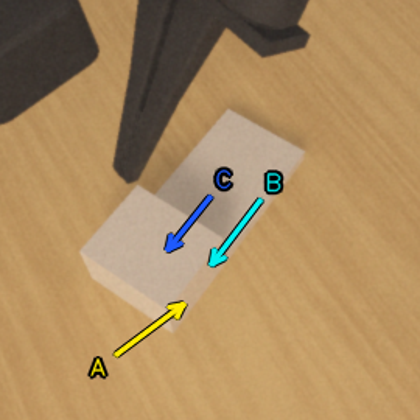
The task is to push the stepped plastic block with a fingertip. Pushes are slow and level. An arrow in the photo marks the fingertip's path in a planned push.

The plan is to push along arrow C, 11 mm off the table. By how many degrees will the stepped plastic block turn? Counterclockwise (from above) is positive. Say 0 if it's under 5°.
0
